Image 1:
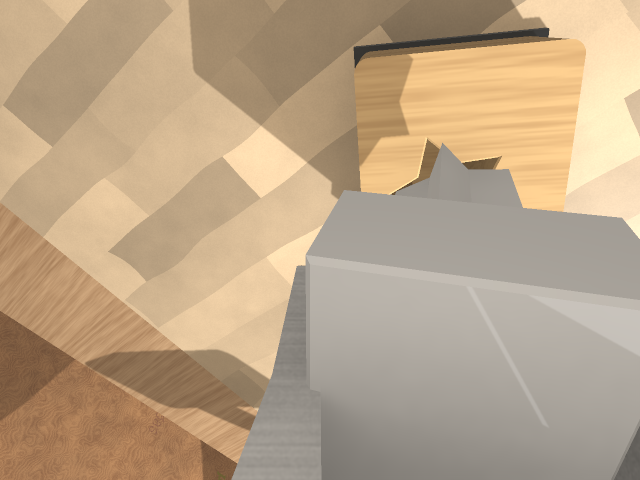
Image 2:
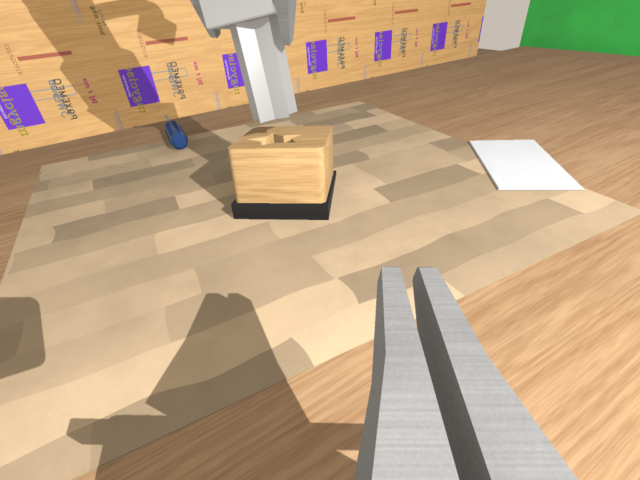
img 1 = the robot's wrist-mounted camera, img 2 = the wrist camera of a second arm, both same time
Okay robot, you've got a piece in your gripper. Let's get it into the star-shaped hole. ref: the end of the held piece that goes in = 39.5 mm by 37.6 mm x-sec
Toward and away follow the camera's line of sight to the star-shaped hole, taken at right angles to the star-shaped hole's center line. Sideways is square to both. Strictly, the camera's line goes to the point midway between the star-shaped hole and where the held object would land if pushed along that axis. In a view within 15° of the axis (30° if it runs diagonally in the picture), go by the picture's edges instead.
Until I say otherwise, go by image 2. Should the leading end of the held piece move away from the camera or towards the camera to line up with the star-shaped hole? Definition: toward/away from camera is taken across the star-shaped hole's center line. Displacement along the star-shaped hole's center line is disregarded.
Towards
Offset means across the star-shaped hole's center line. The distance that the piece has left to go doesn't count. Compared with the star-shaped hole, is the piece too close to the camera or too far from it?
Too far
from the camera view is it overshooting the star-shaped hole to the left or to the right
to the right
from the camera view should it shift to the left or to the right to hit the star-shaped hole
to the left
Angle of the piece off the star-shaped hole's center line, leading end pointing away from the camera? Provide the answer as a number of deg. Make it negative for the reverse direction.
-1
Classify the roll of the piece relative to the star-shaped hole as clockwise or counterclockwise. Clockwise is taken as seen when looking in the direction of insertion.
Clockwise
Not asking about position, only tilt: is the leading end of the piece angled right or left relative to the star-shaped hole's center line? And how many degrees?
Right, 8 deg
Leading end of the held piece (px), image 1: (453, 197)
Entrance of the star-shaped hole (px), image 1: (445, 195)
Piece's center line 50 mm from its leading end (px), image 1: (454, 264)
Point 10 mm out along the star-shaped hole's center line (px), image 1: (449, 203)
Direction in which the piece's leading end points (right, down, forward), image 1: [0.25, -0.44, 0.86]
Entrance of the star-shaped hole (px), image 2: (275, 138)
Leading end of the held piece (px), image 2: (275, 117)
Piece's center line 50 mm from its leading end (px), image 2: (260, 52)
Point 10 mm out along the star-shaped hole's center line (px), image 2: (274, 126)
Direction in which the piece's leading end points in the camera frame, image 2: [0.18, 0.86, 0.48]
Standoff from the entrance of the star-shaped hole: 0.017 m
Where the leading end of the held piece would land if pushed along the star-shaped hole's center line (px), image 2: (277, 137)
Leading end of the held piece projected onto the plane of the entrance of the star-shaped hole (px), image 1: (447, 182)
